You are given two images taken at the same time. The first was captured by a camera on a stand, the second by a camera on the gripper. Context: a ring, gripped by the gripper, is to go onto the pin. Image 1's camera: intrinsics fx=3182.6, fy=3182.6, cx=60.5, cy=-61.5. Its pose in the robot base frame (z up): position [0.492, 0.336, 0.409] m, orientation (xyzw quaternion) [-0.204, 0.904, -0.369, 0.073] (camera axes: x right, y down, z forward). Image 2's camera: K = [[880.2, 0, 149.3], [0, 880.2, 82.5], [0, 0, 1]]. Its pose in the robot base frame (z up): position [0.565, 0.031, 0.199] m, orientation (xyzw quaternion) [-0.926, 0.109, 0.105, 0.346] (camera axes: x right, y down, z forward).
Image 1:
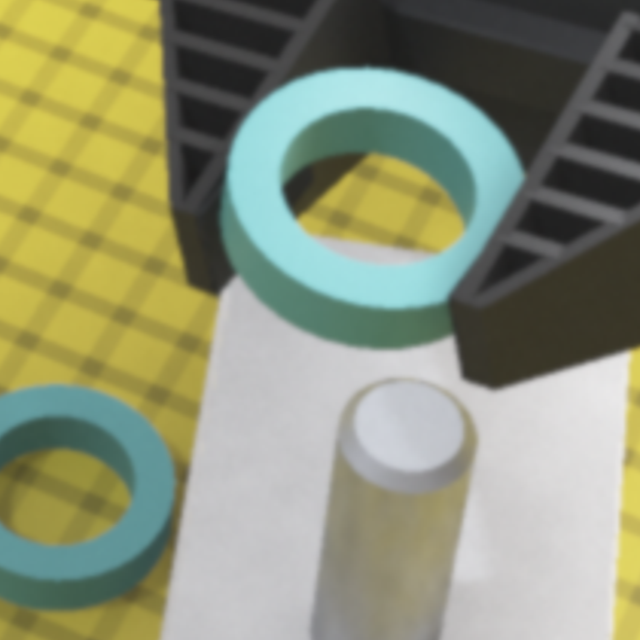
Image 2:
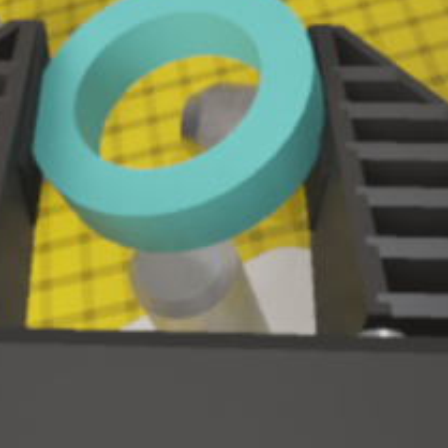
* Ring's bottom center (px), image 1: (367,229)
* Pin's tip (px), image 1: (409,425)
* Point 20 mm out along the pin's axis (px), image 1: (425,328)
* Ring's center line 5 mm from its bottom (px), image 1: (373,204)
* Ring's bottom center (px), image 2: (187,127)
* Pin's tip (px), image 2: (179,259)
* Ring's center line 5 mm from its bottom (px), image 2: (174,104)
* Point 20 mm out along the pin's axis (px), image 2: (144,192)
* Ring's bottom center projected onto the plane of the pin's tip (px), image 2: (238,251)
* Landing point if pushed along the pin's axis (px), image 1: (344,392)
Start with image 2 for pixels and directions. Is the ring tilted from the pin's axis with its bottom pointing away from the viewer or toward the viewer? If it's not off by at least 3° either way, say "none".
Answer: none
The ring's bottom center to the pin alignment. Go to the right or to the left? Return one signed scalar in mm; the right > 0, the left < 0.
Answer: -8.7
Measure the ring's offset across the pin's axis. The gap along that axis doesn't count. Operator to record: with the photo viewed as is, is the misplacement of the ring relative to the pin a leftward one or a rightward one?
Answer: Rightward
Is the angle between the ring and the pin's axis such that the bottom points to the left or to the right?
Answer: Right
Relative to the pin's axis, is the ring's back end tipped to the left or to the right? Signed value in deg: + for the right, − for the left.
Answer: -3
